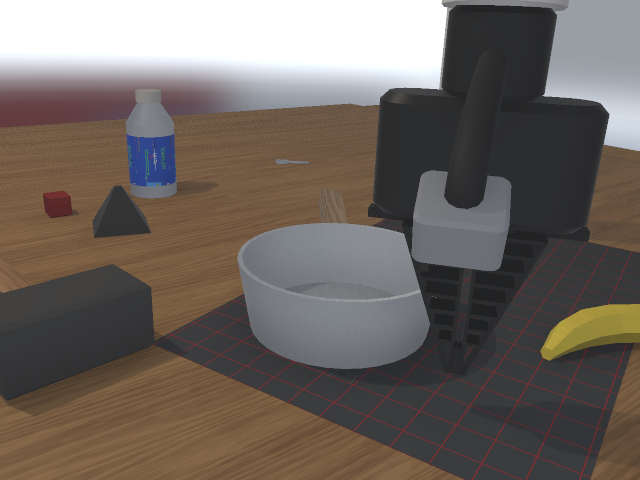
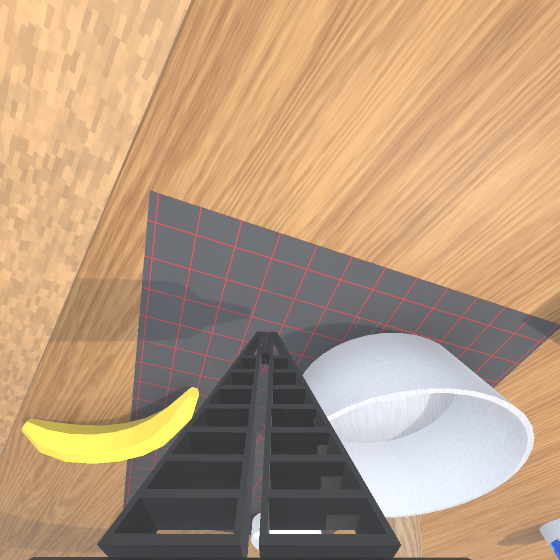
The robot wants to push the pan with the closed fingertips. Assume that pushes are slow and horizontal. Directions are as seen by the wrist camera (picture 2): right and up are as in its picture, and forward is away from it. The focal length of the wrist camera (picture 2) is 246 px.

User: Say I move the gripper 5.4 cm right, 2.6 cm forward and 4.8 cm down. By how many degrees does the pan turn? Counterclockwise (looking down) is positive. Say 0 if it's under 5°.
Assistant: 0
